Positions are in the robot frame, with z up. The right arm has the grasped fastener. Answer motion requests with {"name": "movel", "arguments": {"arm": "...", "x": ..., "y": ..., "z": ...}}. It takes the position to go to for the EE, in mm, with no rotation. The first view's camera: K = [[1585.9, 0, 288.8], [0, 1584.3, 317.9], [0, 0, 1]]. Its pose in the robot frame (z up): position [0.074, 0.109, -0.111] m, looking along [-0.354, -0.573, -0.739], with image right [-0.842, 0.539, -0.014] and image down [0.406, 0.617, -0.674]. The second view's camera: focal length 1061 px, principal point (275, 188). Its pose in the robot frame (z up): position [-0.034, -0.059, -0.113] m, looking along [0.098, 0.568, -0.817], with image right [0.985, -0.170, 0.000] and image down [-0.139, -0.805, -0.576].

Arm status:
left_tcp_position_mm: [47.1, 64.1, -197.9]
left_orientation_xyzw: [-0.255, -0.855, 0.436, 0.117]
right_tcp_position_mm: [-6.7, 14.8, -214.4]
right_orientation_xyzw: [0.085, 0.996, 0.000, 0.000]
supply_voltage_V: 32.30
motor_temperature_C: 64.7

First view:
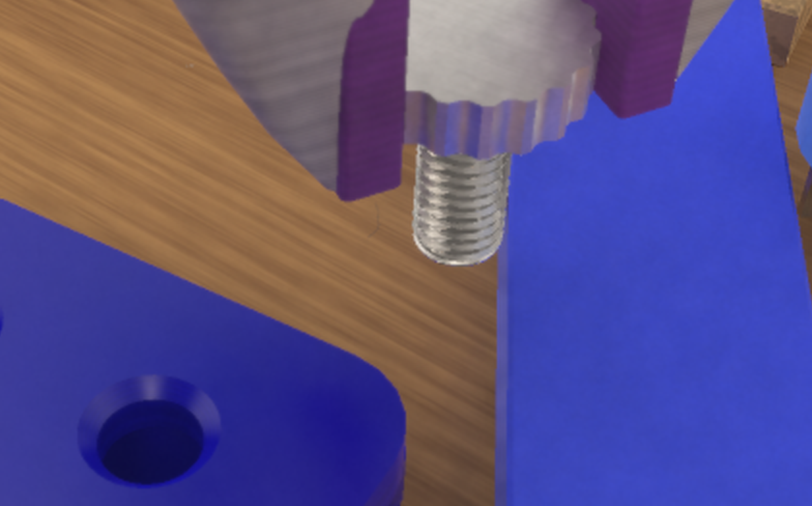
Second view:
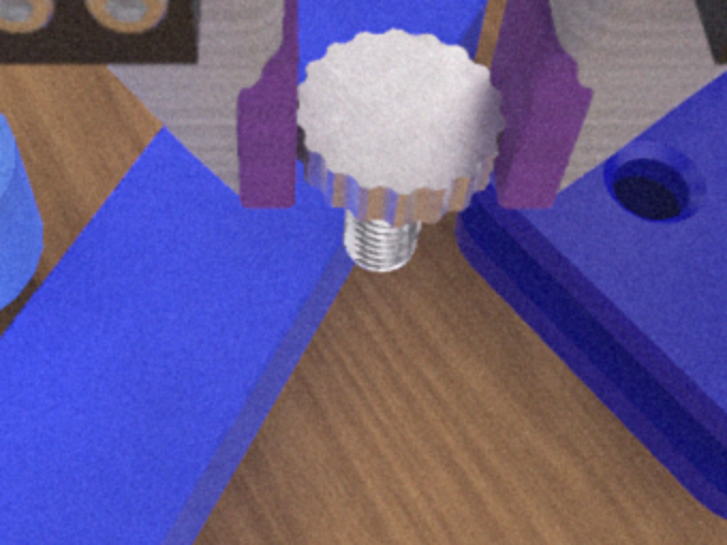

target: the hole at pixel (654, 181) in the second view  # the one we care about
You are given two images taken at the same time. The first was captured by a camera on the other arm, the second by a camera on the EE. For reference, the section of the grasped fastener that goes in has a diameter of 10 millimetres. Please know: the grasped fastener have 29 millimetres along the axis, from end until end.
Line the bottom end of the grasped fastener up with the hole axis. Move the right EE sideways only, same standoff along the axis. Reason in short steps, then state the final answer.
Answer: Now at [-6.7, 14.8, -214.4]
Move by [41.1, 4.1, 0.0]
x: -6.7 + 41.1 = 34.4
y: 14.8 + 4.1 = 18.9
z: -214.4 + 0.0 = -214.4
Final answer: {"name": "movel", "arguments": {"arm": "right", "x": 34.4, "y": 18.9, "z": -214.4}}
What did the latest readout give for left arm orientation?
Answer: [-0.255, -0.855, 0.436, 0.117]
